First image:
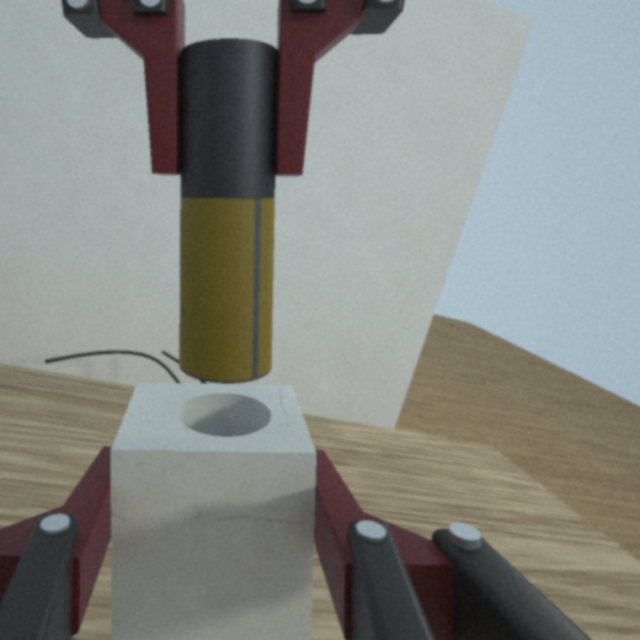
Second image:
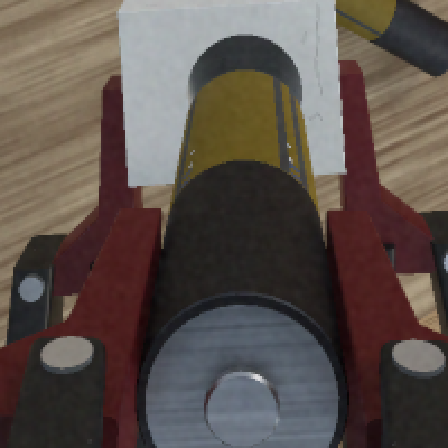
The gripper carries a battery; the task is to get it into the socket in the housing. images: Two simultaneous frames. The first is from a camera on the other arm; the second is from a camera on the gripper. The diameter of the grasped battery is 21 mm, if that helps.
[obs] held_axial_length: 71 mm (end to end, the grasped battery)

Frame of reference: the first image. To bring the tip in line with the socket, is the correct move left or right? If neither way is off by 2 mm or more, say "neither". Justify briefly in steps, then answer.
Tip at (225, 366), socket at (224, 412)
Gap along the axis ≈ 12.0 mm
Pushed straight in, it lands at (224, 417)
Its miss has a component of 0.1 px right
Scale that way ≈ 4.32 px/mm
Offset = 0.1 / 4.32 = 0.0 mm
Answer: neither

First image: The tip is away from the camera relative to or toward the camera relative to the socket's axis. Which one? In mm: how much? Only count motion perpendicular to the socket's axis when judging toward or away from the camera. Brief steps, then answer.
The first image: tip at (225, 366), socket at (224, 412)
The second image: tip at (245, 128), socket at (244, 92)
Let g be the gap along the axis, d the offset away from the first image's camera, and s the offset to the right in the first image
s ≈ 0.0 mm
In the first image it looks 9.8 mm out along the axis: 0.9 g + 0.43 d = 9.8
In the second image it looks 6.0 mm out along the axis: 0.32 g - 0.95 d - 0.05 s = 6.0
Solving: g = 12.0 mm, d = -2.3 mm
Answer: 2.3 mm toward

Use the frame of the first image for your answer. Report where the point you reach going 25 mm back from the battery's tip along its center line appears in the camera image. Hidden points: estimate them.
(226, 257)

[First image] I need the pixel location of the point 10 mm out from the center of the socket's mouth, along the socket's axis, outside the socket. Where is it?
(225, 371)

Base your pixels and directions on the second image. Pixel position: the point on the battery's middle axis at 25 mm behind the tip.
(244, 192)

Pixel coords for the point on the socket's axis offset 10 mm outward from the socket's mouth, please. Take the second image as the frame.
(244, 111)

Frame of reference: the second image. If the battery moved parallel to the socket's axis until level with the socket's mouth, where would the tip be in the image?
(245, 104)
